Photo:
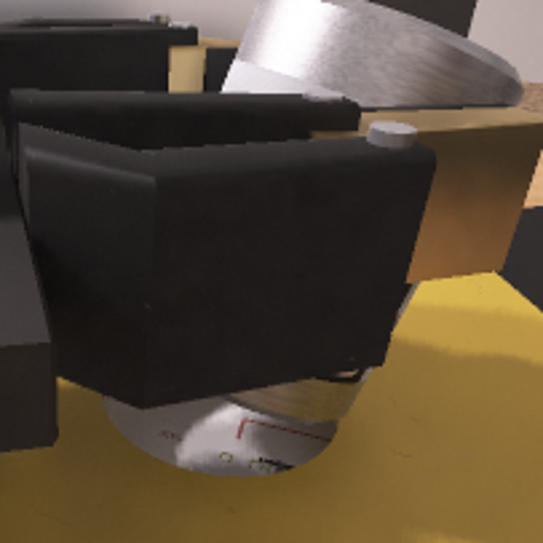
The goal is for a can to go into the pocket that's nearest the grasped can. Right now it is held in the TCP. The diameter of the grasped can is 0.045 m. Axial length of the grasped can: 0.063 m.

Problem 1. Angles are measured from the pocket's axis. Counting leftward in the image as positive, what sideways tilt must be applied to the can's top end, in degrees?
16.6°

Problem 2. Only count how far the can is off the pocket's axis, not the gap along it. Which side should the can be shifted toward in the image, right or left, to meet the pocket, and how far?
Left, 2.5 mm

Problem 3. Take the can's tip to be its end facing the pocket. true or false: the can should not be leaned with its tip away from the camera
false

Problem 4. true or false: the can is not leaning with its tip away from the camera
true

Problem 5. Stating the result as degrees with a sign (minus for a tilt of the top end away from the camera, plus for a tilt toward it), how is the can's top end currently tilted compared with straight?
-13.6°
